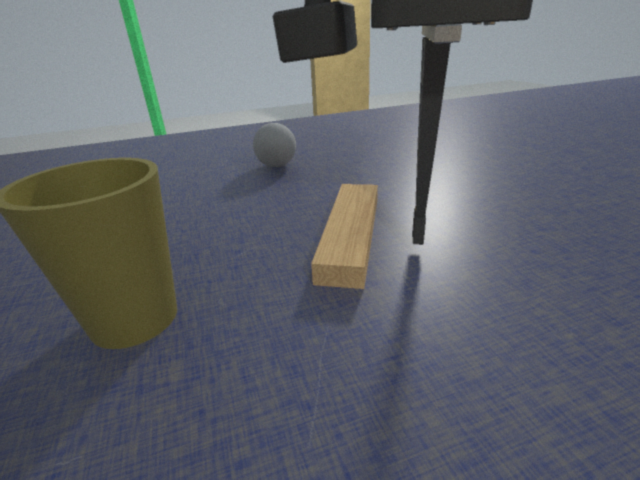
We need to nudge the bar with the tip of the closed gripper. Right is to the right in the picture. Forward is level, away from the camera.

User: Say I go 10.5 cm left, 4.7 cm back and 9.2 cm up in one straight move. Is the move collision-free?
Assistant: Yes
